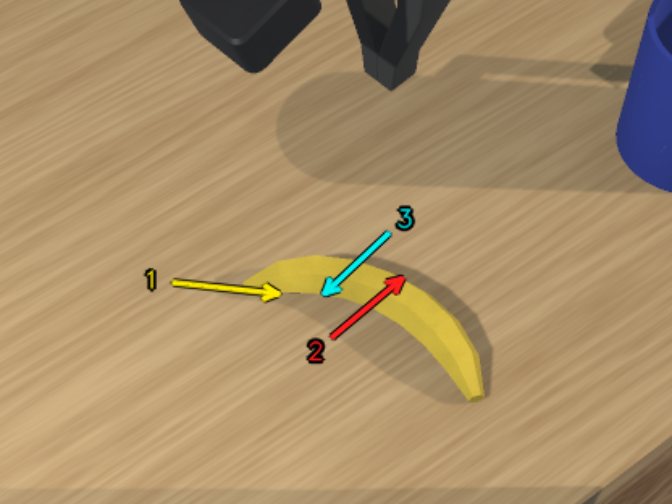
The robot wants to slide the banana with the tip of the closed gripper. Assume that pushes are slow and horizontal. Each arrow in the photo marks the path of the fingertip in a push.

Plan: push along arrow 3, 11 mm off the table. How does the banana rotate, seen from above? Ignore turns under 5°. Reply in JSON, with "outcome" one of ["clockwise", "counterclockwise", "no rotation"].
{"outcome": "counterclockwise"}
